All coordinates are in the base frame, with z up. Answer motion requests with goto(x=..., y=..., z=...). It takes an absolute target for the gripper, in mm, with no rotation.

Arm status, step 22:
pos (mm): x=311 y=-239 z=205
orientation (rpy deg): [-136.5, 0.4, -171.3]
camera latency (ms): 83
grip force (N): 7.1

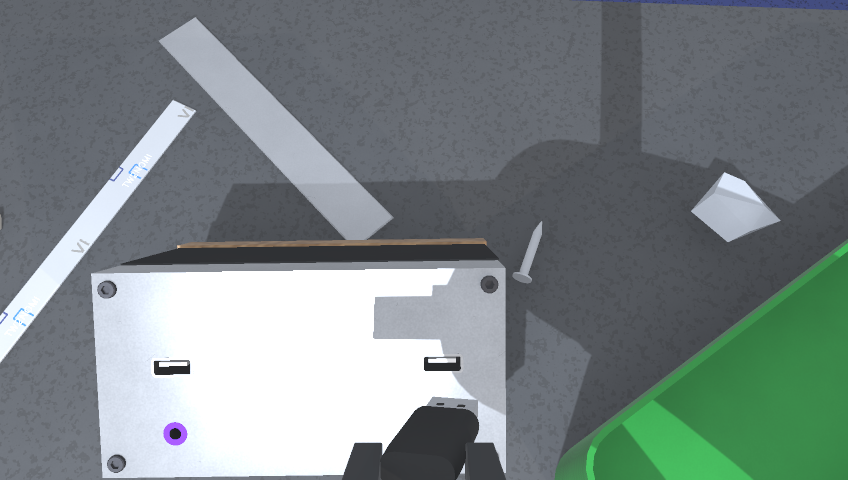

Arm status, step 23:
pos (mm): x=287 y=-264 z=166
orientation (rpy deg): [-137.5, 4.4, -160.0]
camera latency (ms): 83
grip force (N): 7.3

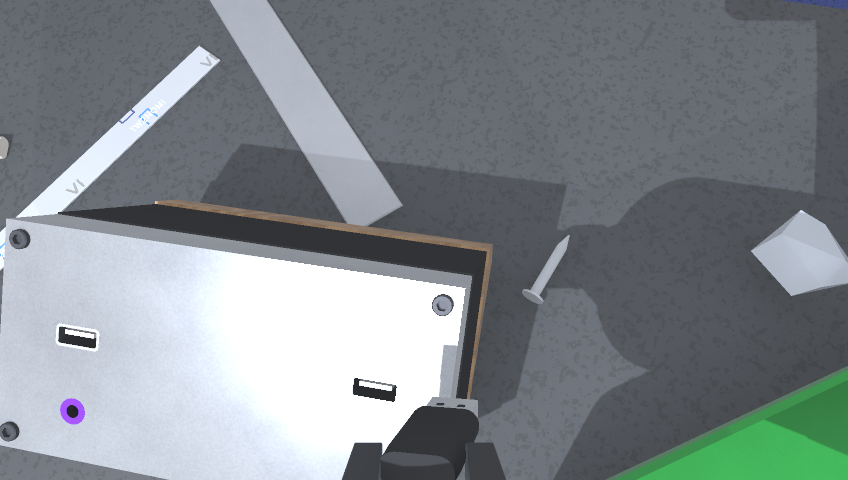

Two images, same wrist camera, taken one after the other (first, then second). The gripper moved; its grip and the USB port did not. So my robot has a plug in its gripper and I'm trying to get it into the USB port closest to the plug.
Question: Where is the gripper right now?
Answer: x=287 y=-264 z=166
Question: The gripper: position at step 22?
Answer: x=311 y=-239 z=205
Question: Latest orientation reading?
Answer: [-137.5, 4.4, -160.0]
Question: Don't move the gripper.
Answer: goto(x=287, y=-264, z=166)
